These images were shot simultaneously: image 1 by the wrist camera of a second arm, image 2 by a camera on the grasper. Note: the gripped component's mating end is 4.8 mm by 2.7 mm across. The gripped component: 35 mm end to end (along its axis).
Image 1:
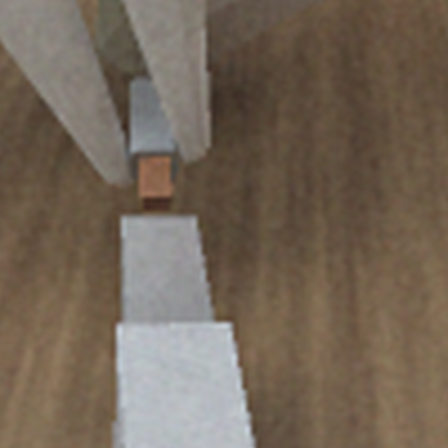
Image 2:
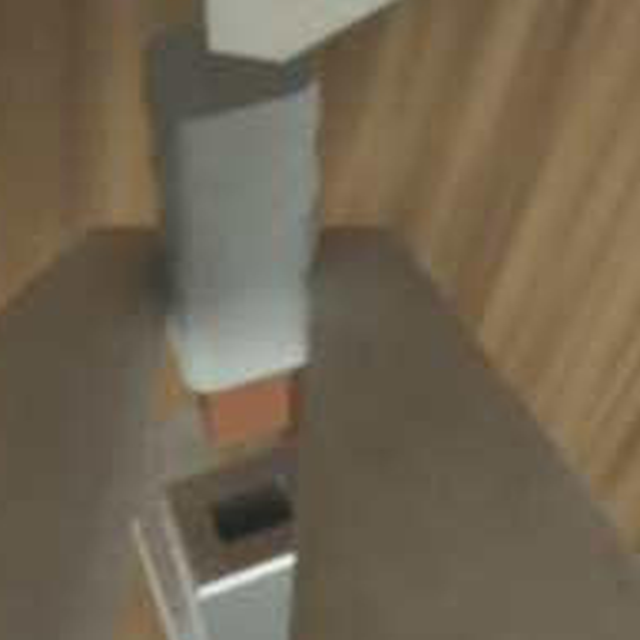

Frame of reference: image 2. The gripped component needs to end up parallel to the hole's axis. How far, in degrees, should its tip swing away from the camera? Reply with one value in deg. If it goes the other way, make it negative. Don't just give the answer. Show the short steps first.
Tip at (244, 423)
30 mm back along its center line: (231, 129)
If it were straight, that would be at (204, 137)
The difference has a component of 5.1 px away from the camera
At about 17.96 px/mm, that's 5.1 / 17.96 = 0.3 mm
Its back end leans asin(0.3 / 30) = 1° that way, so its tip points toward the camera
Answer: +1

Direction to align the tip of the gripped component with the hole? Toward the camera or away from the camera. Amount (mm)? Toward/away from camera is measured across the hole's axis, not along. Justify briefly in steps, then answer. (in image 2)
Image 2: tip at (244, 423), hole at (251, 512)
Image 1: tip at (155, 204), hole at (157, 240)
Let g be the gap along the axis, d the offset away from image 2's camera, and s the offset to the right in image 2
s ≈ 0.3 mm
In image 2 it looks 5.3 mm out along the axis: 0.39 g + 0.92 d = 5.3
In image 1 it looks 5.3 mm out along the axis: 0.59 g - 0.8 d + 0.07 s = 5.3
Solving: g = 10.6 mm, d = 1.2 mm
Answer: Toward, 1.2 mm

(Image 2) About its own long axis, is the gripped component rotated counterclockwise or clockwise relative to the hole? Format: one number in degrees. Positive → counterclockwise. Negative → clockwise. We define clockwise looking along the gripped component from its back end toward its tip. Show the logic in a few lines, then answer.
Across its tip, its midline runs from (212, 433) to (275, 414)
Matched to the hole, that would run from (213, 434) to (274, 413)
So it's rolled about 2° clockwise
Answer: -2

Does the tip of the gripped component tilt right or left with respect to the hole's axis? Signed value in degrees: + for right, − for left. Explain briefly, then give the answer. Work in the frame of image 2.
Tip at (244, 423)
30 mm back along its center line: (231, 129)
If it were straight, that would be at (204, 137)
The difference has a component of 28.2 px right
At about 22.09 px/mm, that's 28.2 / 22.09 = 1.3 mm
Its back end leans asin(1.3 / 30) = 2° that way, so its tip points left
Answer: -2

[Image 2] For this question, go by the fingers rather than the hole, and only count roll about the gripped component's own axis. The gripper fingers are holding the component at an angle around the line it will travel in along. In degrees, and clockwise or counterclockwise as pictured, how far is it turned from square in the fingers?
20 degrees, counterclockwise

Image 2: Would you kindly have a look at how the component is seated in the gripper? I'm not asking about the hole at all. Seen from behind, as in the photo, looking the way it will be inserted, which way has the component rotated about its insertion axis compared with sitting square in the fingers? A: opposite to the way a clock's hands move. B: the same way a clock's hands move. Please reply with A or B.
A
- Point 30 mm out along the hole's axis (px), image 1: (143, 130)
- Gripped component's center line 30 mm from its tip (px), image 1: (151, 104)
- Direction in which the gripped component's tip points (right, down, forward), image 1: [-0.05, 0.51, -0.86]
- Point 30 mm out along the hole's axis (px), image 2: (217, 282)
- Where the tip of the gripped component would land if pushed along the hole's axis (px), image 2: (253, 493)
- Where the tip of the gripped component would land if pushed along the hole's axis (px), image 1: (161, 247)
